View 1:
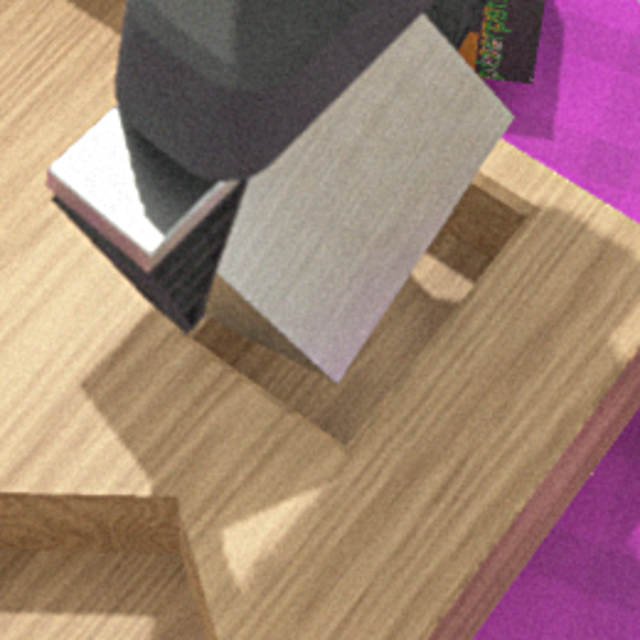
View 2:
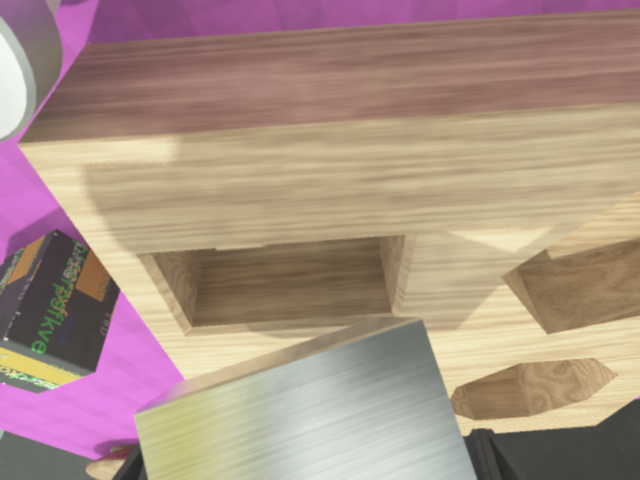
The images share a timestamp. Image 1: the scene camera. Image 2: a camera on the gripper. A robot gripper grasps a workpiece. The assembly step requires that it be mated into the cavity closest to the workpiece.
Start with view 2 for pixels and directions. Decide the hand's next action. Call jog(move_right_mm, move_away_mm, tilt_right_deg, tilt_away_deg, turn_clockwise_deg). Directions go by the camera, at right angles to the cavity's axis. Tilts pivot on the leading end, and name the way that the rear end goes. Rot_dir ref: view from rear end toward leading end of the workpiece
jog(0.7, 0.0, -16, -31, -2)

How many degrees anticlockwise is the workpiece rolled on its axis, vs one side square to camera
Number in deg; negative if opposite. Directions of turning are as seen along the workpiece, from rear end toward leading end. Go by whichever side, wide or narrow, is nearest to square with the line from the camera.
0
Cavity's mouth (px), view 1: (362, 271)
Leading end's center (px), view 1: (367, 223)
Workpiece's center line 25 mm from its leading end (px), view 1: (292, 148)
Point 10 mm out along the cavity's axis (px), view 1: (363, 245)
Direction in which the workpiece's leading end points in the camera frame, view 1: [0.56, 0.62, 0.55]
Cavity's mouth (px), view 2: (286, 292)
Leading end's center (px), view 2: (283, 353)
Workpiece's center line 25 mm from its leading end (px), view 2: (315, 463)
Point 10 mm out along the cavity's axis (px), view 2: (286, 326)
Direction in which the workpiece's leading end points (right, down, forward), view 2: [-0.29, -0.94, 0.15]
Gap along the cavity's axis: 16.9 mm
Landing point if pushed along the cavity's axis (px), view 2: (283, 292)
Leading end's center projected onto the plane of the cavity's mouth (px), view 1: (364, 269)

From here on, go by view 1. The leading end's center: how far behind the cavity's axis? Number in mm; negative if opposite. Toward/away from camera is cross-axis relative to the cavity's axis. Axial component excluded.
+0.6
